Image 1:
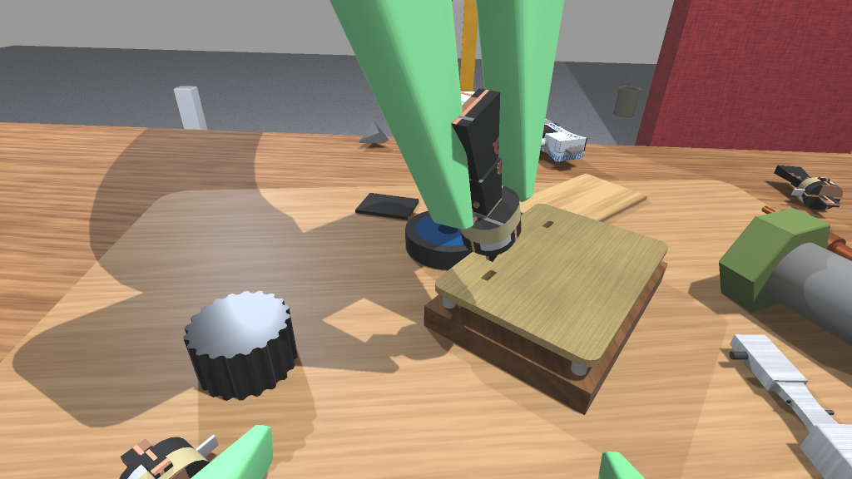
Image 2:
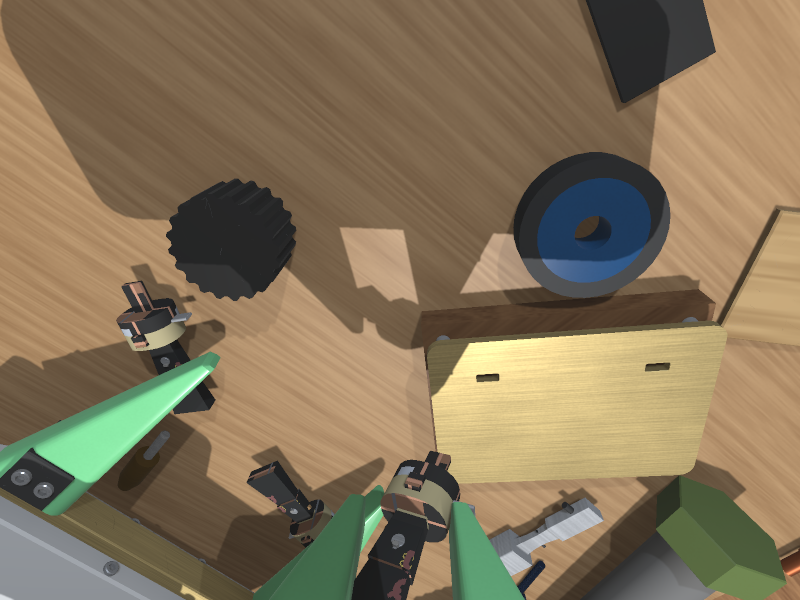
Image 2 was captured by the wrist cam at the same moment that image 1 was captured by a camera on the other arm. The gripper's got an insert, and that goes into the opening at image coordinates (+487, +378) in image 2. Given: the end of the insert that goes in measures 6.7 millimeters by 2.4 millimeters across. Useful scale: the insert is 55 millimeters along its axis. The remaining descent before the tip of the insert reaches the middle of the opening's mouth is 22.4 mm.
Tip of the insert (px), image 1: [494, 254]
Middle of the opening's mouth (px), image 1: [488, 275]
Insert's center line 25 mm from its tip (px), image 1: [486, 198]
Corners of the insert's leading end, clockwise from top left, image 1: [496, 245], [503, 248], [492, 262], [486, 259]
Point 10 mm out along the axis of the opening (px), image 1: [491, 253]
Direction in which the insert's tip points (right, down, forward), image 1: [0.20, 0.66, 0.72]
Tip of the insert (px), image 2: [440, 455]
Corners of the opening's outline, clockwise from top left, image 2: [476, 375], [499, 373], [499, 381], [476, 382]
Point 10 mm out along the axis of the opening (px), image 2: [491, 398]
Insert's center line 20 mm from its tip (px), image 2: [415, 512]
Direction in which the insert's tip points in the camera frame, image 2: [0.40, -0.46, 0.79]
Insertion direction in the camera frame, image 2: [0.05, -0.46, 0.89]
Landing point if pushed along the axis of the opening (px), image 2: [438, 404]
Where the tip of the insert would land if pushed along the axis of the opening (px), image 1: [488, 307]
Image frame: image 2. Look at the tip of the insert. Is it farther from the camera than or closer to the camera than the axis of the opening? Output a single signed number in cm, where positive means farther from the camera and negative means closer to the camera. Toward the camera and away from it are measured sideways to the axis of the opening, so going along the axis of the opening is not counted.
1.0
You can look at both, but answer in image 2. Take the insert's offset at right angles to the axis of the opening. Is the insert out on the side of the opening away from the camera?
Yes
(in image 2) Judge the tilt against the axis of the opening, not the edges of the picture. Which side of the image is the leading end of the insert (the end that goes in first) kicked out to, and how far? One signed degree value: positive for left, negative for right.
-21°
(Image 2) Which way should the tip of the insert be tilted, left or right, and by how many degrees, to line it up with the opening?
Left, 21 degrees
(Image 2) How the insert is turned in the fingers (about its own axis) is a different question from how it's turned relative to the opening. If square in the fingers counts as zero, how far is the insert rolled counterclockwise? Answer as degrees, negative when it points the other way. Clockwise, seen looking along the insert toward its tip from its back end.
9
